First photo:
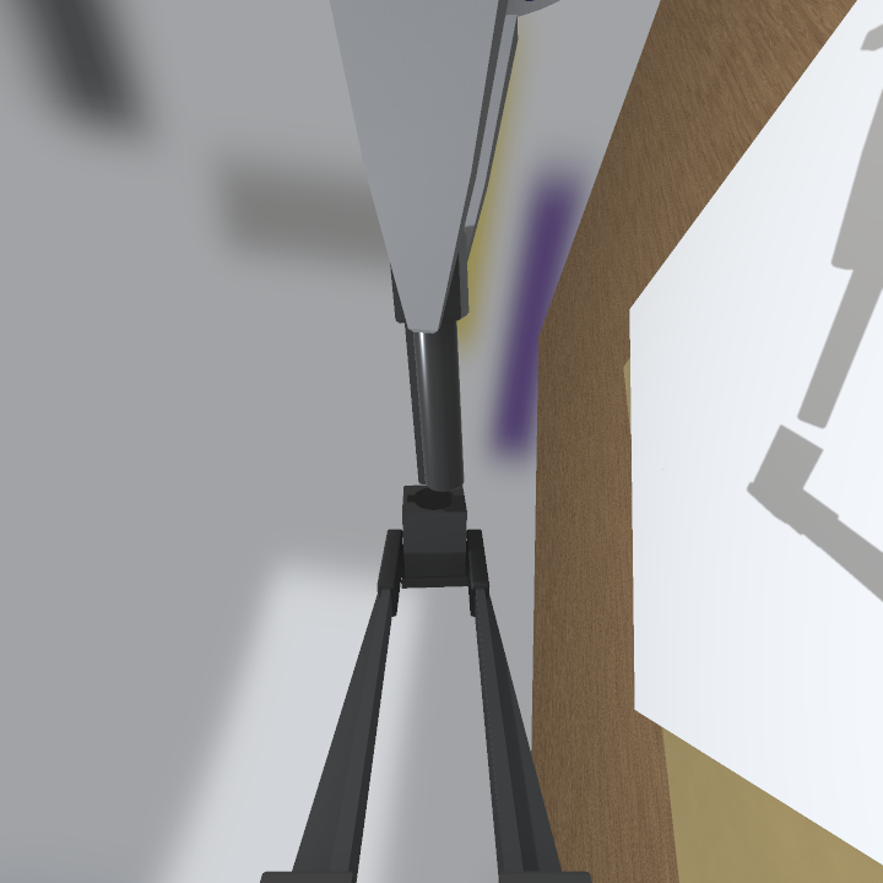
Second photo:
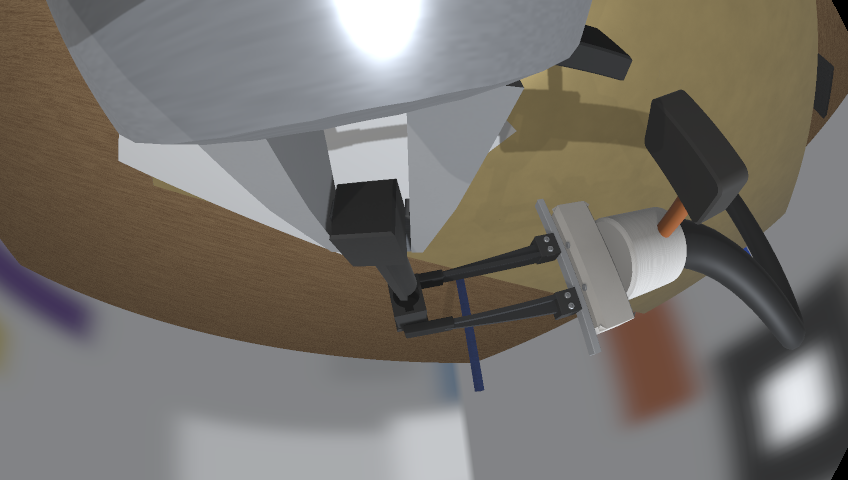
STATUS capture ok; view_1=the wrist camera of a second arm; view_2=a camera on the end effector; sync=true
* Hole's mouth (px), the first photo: (433, 497)
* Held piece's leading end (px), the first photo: (444, 483)
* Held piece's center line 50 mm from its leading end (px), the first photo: (436, 349)
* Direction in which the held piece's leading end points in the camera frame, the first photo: [0.06, 0.94, 0.35]
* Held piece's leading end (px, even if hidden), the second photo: (404, 284)
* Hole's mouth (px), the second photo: (406, 294)
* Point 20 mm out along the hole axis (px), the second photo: (403, 282)
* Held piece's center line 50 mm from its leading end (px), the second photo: (386, 251)
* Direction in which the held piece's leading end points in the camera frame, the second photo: [0.12, 0.41, 0.90]
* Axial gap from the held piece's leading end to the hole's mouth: 6 mm
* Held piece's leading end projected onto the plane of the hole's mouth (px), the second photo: (405, 288)
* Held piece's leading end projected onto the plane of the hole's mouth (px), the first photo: (444, 497)
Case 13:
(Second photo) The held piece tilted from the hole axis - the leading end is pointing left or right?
Right
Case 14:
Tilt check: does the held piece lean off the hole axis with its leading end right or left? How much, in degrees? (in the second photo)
Right, 5.5°
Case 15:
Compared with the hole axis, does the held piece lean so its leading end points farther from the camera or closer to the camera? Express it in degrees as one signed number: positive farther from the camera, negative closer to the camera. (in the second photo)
3.4
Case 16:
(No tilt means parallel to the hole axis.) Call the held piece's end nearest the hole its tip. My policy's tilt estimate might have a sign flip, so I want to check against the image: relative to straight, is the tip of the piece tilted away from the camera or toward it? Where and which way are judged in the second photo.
The tip is tilted away from the camera.
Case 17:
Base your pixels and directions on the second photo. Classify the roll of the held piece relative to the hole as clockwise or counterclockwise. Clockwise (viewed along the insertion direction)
Clockwise
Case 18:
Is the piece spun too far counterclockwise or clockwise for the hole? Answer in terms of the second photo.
Clockwise
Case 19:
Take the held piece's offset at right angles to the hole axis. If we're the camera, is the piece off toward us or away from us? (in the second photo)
away from us
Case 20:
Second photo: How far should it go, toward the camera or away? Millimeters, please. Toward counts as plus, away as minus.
+4 mm
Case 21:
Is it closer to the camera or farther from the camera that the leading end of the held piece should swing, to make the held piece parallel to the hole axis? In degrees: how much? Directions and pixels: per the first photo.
Farther, 5.5°
